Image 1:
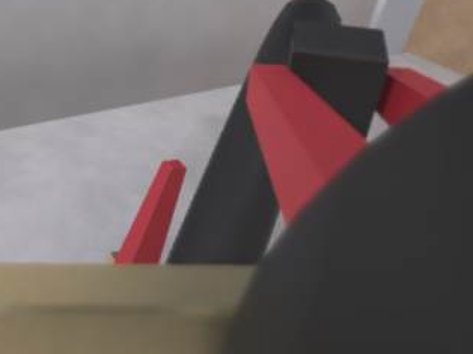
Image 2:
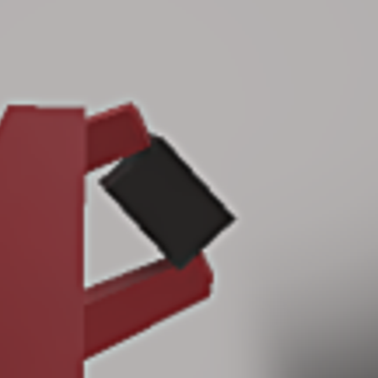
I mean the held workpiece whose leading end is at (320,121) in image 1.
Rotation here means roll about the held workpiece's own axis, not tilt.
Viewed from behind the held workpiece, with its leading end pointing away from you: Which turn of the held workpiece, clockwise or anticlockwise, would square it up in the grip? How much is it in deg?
Anticlockwise, 18°
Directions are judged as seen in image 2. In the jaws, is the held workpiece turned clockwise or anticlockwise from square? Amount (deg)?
Anticlockwise, 18°
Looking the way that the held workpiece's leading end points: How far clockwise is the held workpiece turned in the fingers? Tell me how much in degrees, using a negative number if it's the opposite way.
18
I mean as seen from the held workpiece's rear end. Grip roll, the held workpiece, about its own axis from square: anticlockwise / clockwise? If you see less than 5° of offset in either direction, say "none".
Clockwise
